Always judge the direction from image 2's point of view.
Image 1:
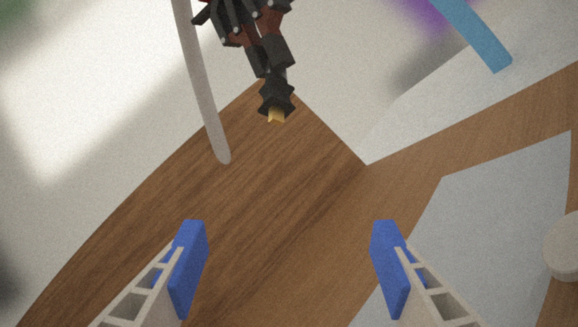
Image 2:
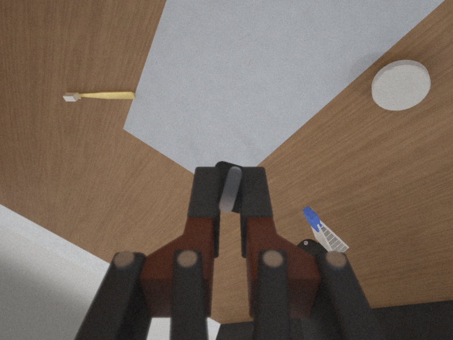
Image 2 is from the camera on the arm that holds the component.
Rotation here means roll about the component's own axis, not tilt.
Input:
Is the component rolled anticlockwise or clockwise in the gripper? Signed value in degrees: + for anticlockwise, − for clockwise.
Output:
-15.9
